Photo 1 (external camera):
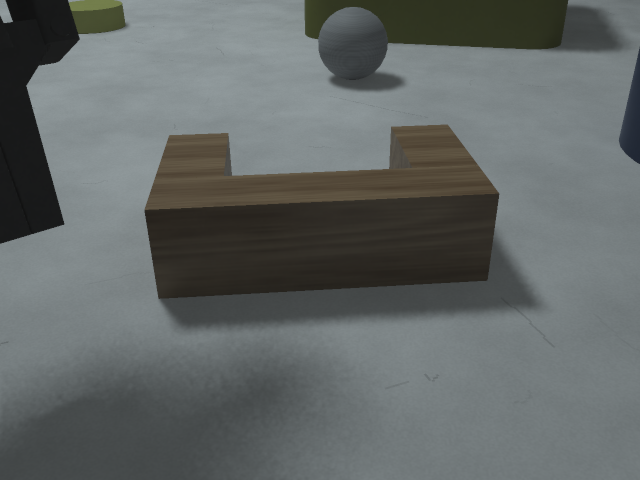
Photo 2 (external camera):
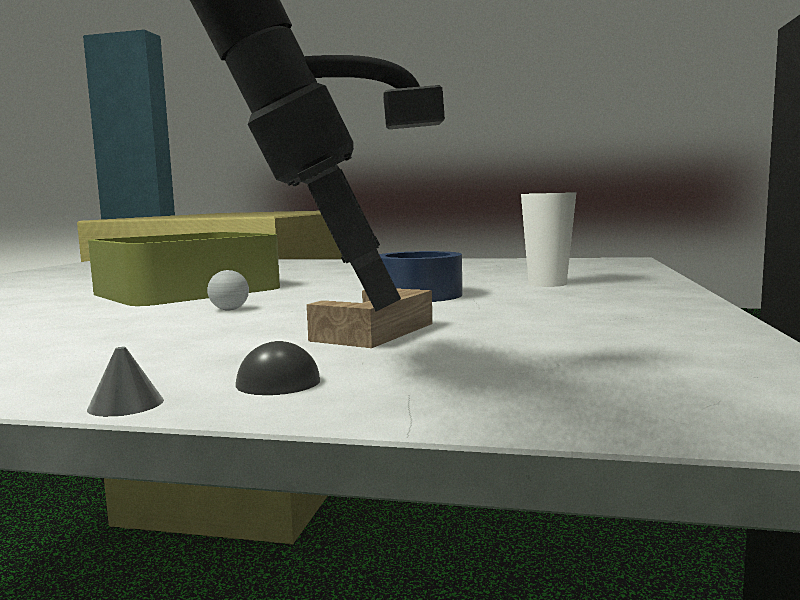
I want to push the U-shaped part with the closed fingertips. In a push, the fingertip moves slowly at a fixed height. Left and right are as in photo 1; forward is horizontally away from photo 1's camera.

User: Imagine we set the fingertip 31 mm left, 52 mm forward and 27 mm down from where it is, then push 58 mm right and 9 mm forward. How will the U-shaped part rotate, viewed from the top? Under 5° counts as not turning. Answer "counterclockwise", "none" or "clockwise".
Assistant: none
